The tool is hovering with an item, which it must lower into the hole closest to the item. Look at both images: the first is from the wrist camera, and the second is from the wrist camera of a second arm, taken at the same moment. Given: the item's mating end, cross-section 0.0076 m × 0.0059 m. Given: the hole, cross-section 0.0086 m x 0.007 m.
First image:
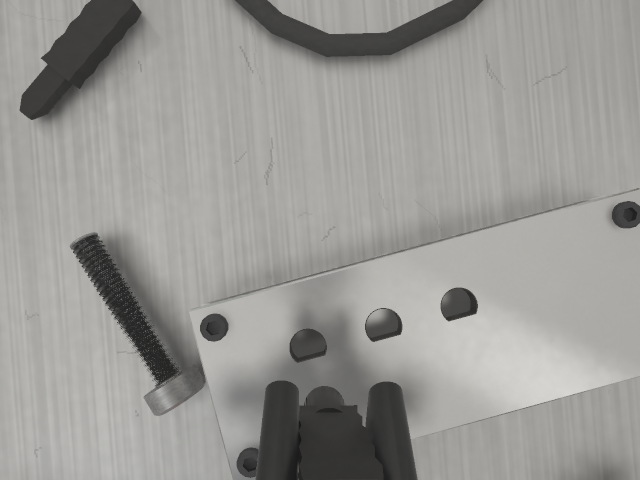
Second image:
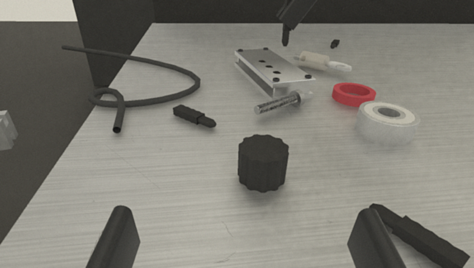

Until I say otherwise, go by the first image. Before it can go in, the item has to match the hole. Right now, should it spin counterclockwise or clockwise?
counterclockwise

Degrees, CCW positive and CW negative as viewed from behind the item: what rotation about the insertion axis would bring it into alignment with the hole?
16°

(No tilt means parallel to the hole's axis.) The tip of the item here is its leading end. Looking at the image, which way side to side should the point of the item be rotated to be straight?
Right

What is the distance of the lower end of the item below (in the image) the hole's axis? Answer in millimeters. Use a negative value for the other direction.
5.7

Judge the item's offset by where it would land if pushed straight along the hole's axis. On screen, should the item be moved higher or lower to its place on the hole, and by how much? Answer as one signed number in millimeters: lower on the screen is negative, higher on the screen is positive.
+5.7 mm
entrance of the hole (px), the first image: [308, 347]
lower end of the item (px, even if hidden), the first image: [323, 400]
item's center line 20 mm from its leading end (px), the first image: [329, 436]
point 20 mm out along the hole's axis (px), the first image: [306, 365]
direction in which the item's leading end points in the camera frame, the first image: [-0.04, 0.02, 1.00]
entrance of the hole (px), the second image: [277, 72]
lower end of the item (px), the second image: [285, 46]
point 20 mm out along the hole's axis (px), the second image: [279, 52]
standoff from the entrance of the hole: 24.7 mm
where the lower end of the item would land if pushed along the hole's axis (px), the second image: [282, 71]
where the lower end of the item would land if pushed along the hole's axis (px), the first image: [321, 371]

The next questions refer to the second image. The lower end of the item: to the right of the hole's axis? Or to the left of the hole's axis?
right

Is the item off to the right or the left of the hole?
It's off to the right.
